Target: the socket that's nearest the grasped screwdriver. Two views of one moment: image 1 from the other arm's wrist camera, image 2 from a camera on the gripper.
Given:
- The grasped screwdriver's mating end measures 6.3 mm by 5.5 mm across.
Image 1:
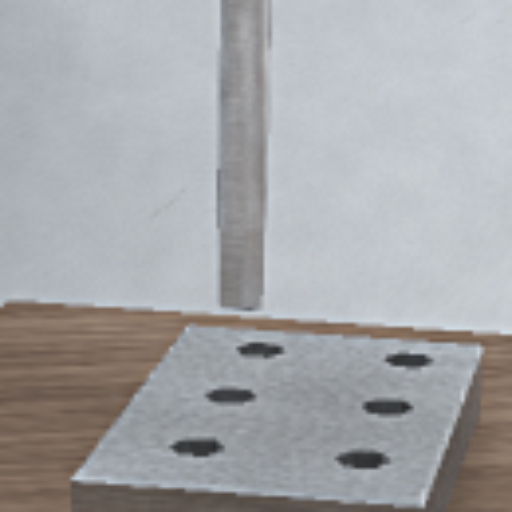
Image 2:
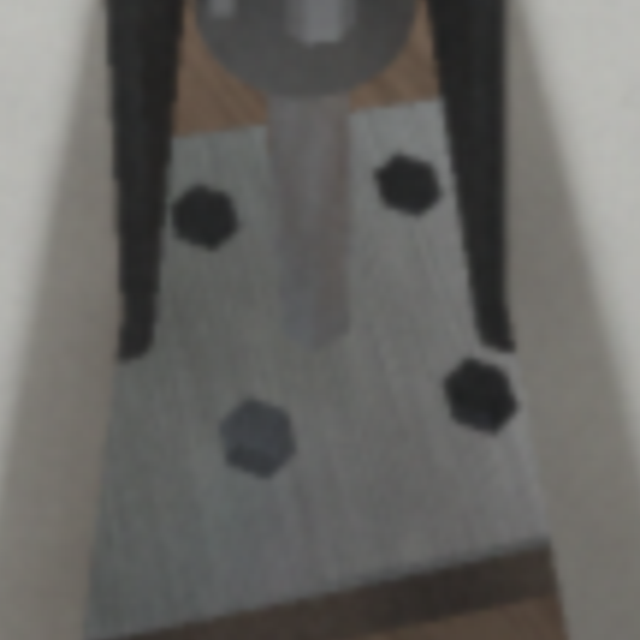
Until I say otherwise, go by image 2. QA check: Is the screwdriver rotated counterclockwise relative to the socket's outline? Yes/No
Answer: No
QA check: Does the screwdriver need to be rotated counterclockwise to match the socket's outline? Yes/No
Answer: Yes
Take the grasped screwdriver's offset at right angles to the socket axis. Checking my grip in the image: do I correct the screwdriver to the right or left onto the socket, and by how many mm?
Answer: Left, 2.5 mm
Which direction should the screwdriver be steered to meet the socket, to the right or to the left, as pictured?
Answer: It should be steered to the left.
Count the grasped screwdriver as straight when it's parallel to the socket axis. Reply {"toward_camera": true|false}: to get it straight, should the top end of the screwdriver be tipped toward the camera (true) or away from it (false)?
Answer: {"toward_camera": false}
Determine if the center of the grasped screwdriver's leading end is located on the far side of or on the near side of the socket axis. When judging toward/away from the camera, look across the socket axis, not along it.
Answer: Far side
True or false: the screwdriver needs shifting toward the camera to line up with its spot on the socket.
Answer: True
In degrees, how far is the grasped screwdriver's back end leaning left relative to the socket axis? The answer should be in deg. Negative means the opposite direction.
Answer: +7.7
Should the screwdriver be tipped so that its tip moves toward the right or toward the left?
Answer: Its tip should move toward the left.
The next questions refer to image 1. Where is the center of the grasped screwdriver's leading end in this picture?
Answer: (240, 307)
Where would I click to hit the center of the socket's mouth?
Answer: (230, 396)
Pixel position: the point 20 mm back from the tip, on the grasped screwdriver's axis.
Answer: (243, 147)
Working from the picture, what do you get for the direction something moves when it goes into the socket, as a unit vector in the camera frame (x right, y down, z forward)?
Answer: [-0.03, 0.88, 0.47]
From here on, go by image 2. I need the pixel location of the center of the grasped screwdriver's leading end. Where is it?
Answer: (314, 317)
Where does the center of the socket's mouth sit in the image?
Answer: (257, 437)
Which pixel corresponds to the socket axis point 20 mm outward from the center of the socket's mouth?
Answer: (285, 302)
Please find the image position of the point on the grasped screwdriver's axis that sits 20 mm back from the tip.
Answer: (310, 178)
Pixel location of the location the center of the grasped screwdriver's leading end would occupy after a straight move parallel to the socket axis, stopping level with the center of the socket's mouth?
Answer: (295, 404)
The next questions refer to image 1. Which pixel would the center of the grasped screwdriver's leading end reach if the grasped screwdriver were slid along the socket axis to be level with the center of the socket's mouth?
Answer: (240, 406)
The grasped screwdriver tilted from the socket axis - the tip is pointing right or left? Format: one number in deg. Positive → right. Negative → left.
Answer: -1.6
